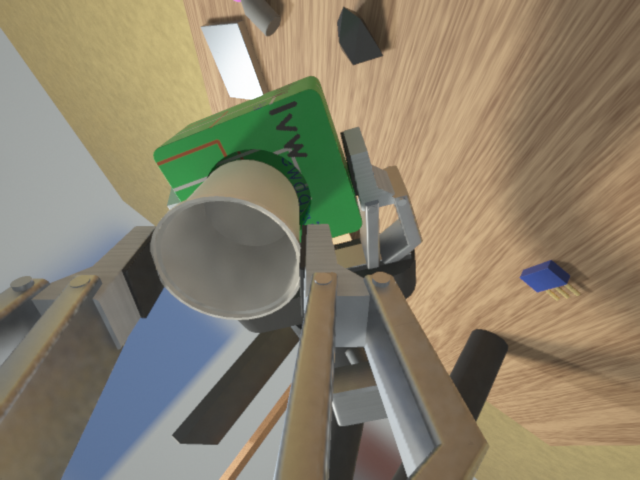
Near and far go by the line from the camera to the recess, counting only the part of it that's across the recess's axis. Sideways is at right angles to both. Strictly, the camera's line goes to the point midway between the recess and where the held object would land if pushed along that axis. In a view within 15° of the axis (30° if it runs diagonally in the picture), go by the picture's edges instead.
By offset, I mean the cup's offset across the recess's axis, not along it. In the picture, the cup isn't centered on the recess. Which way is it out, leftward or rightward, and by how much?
Leftward, 2 mm

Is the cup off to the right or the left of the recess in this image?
The left

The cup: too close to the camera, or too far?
Too far
